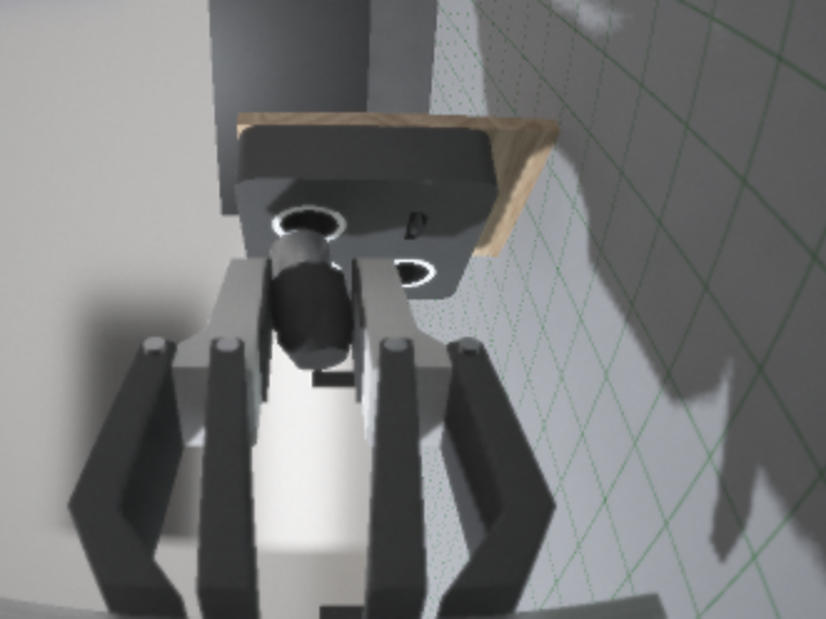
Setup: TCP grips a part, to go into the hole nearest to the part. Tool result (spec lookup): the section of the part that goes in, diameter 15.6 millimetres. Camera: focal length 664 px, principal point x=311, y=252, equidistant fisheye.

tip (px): x=297, y=240
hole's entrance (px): x=309, y=225
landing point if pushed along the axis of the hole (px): x=297, y=229

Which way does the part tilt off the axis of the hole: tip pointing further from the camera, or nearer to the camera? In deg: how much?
further, 4.2°

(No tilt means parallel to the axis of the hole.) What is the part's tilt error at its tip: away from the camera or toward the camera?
The tip is off by 4.2° away from the camera.
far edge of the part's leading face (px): x=297, y=250
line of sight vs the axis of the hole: 59.5°
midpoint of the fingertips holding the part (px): x=311, y=294
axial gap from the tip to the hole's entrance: 3 mm

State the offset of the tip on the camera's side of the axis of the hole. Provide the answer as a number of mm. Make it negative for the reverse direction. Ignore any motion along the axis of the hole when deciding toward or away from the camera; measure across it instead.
-3

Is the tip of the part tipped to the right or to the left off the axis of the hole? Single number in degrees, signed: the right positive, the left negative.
-10.8
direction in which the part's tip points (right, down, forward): [-0.18, -0.83, 0.52]
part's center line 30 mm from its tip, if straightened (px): x=294, y=344
